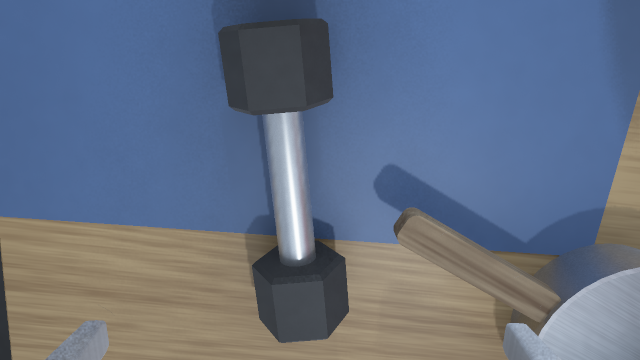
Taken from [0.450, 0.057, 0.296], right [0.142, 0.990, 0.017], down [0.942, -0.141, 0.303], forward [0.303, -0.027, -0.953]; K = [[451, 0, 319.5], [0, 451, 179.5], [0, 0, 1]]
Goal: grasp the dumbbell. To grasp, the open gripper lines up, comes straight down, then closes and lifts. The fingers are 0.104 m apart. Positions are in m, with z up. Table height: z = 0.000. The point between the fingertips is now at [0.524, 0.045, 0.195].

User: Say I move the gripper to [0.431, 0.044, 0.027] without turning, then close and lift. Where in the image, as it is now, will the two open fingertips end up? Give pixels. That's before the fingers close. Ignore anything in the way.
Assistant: [190, 1] and [377, 5]

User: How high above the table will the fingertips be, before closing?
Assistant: 0.027 m

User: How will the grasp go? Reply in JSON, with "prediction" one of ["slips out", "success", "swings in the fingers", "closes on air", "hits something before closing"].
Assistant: {"prediction": "closes on air"}

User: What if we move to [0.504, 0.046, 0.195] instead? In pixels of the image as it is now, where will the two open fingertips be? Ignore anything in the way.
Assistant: [89, 263] and [507, 267]

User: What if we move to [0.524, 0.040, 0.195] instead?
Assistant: [90, 336] and [487, 338]

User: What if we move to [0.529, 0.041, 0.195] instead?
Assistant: [97, 351] and [488, 353]

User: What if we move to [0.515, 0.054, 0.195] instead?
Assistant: [132, 299] and [538, 303]

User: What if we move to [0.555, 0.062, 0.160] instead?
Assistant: [222, 337] and [514, 339]

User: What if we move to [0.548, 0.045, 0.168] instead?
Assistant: [163, 342] and [473, 344]
